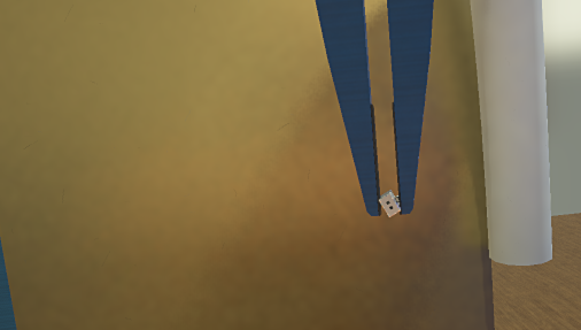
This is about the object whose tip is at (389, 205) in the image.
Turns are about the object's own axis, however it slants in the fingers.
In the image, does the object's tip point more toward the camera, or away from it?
toward
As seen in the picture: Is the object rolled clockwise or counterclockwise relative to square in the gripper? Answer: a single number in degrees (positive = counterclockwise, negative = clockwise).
28
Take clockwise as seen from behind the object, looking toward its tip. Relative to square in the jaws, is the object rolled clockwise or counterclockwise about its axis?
clockwise
